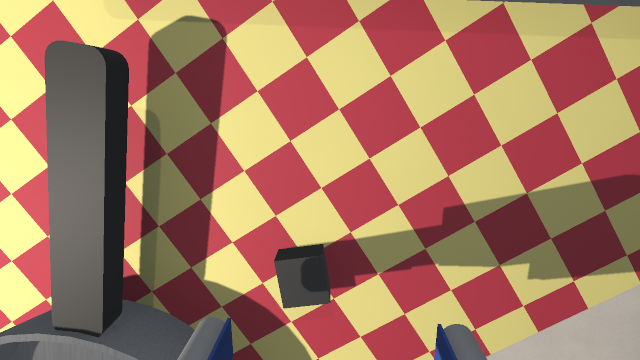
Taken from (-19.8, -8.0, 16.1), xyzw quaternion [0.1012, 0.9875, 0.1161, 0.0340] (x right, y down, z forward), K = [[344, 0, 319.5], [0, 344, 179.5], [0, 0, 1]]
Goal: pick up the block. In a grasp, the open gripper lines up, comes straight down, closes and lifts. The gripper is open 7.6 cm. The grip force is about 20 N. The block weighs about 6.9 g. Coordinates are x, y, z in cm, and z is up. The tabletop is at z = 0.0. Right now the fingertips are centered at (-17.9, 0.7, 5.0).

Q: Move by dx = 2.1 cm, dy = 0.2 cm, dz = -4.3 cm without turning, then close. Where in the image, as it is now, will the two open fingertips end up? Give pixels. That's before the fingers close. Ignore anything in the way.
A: (217, 288) and (368, 292)

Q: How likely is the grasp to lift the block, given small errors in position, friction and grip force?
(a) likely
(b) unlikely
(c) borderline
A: a

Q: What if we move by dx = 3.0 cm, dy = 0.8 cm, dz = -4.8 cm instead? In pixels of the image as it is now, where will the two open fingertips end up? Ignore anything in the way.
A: (208, 295) and (353, 299)

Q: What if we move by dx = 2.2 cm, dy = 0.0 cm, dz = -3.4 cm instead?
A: (210, 295) and (368, 299)

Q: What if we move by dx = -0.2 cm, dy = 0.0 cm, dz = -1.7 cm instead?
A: (247, 309) and (428, 314)
